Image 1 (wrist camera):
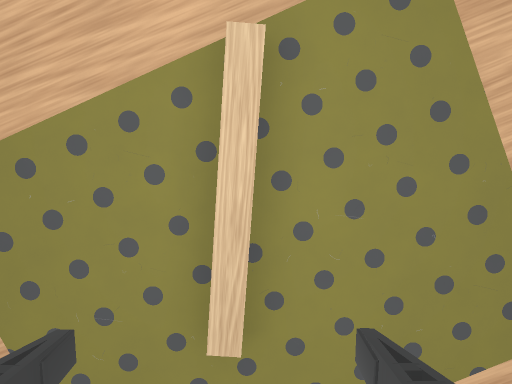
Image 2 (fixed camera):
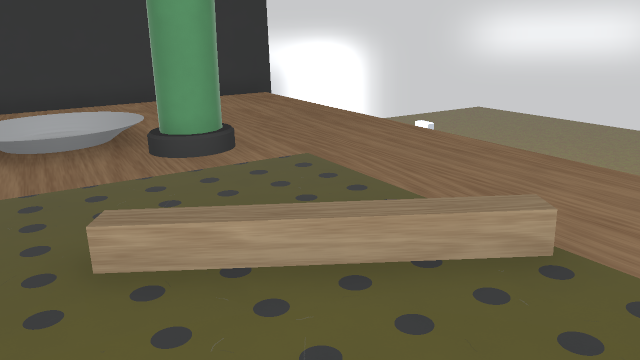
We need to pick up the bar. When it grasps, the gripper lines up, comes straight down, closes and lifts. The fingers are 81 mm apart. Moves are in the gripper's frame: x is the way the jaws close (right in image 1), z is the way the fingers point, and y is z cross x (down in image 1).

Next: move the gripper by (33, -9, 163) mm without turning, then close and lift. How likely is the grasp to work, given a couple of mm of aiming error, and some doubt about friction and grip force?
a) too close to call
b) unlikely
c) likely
b

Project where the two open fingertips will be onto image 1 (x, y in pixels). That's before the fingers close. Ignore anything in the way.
(228, 211) and (335, 211)

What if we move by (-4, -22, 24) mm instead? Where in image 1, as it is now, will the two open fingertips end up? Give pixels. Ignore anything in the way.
(94, 248) and (325, 248)

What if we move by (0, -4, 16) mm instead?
(99, 306) and (341, 306)
